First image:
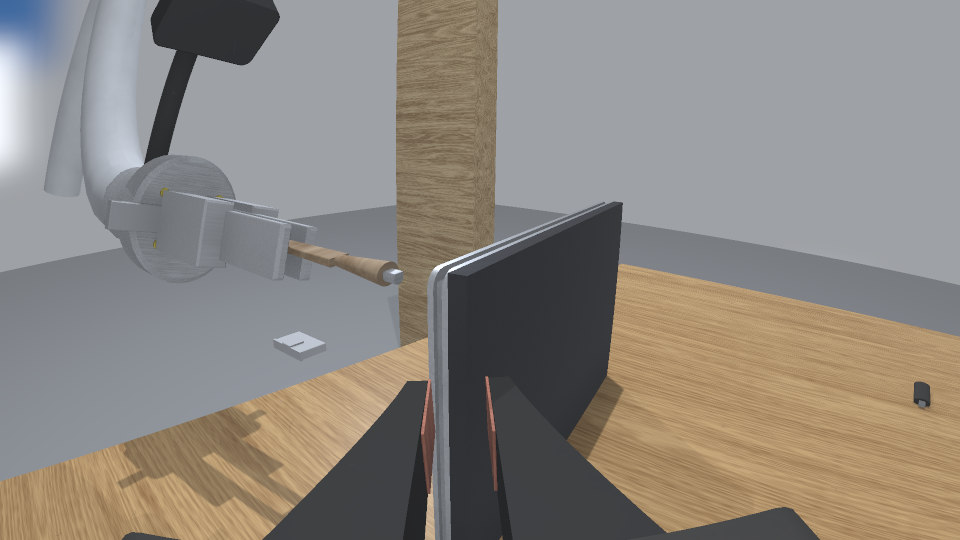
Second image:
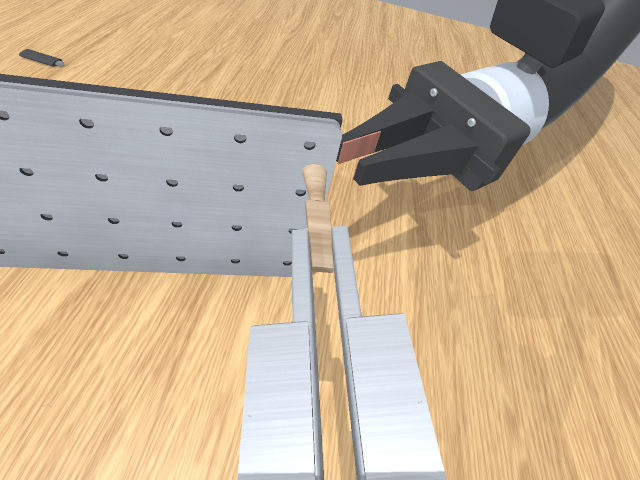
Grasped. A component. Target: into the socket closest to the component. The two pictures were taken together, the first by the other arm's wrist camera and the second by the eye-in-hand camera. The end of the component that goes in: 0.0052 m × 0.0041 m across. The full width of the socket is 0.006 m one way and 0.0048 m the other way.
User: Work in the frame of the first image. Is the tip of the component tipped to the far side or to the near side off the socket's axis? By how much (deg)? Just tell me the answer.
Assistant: near side, 1°

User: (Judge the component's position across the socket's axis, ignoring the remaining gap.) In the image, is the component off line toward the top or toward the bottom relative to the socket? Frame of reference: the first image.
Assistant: Toward the top

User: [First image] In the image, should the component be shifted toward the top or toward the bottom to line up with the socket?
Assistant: Toward the bottom

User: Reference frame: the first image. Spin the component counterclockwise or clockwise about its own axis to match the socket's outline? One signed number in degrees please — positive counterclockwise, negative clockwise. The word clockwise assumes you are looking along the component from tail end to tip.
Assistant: +1

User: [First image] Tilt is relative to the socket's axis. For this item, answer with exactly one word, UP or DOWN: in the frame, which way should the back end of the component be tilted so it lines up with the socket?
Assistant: DOWN

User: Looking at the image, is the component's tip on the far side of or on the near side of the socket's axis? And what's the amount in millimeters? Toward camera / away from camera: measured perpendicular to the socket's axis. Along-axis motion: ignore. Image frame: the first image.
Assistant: near side, 1 mm

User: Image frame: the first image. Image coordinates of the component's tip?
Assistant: [398, 277]

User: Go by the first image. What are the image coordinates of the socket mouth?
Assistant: [454, 295]

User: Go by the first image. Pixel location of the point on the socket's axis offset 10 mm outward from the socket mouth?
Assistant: [427, 290]

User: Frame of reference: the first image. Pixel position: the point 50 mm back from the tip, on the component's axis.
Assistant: [300, 249]

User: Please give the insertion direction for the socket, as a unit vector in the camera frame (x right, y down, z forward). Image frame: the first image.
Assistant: [0.89, 0.13, -0.44]

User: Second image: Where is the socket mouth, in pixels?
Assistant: [309, 144]

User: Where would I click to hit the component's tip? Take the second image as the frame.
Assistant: [314, 166]

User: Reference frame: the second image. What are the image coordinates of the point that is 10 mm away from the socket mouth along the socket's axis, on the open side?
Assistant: [311, 157]

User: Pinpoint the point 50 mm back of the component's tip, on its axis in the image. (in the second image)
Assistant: [320, 241]

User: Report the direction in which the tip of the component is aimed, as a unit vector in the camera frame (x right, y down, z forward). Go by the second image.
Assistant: [-0.05, -0.70, 0.72]

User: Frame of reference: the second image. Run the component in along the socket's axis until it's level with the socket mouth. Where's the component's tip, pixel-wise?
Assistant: [310, 139]

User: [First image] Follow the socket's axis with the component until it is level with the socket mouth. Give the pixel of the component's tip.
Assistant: [454, 286]

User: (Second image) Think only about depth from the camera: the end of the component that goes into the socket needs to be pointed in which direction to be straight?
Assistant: Toward the camera

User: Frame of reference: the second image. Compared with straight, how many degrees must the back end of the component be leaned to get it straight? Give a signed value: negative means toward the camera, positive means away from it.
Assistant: +5°
